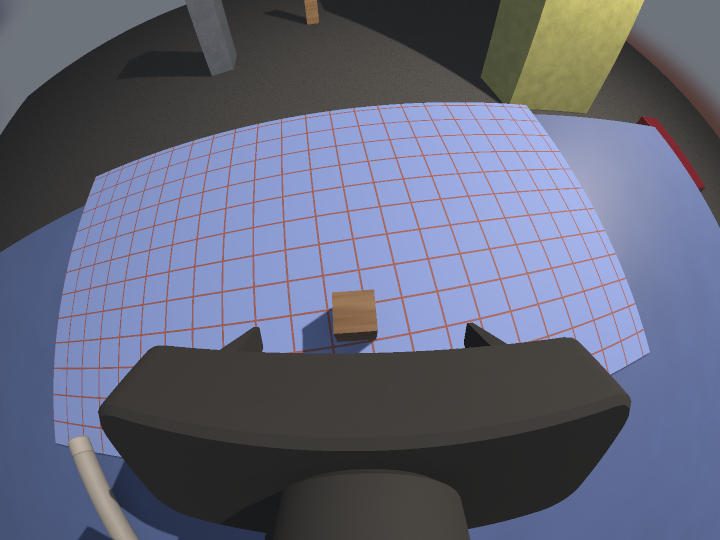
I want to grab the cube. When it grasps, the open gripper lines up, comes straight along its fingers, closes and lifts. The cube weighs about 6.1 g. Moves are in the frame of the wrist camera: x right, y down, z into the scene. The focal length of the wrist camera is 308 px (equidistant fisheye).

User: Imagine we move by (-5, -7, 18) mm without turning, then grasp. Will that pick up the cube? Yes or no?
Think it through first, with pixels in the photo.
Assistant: Open fingertips: (263, 317) and (446, 314)
Their height above the table: 15 mm
Way in: clear.
The fingers overlap it by 12 mm from their tips.
Width at the pads: 21 mm
Once gripped, the pads press on it head-on.
Weight: about 6.1 g
Center of mass: (354, 316)
The pads can hold that.
Answer: Yes
